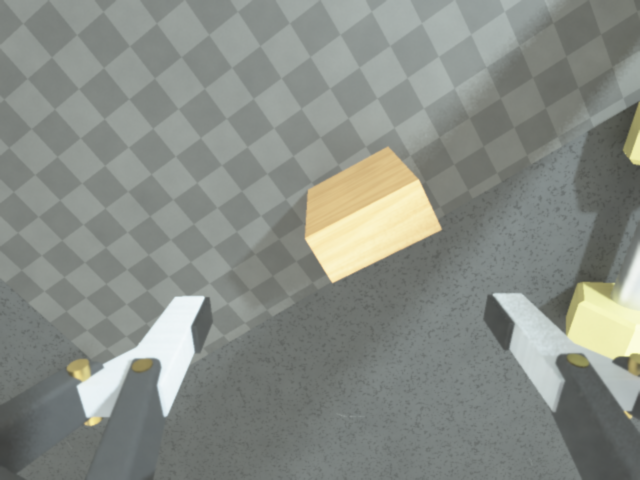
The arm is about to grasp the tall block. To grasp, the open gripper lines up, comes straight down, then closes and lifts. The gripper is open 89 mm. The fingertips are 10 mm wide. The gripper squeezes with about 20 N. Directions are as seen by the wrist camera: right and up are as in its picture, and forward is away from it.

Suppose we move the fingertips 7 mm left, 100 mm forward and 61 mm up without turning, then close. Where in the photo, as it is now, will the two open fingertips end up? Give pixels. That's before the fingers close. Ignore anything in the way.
(246, 172) and (401, 171)

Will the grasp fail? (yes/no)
yes

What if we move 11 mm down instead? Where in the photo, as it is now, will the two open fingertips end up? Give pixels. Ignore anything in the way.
(212, 344) and (485, 341)

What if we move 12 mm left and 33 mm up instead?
(173, 207) and (447, 205)
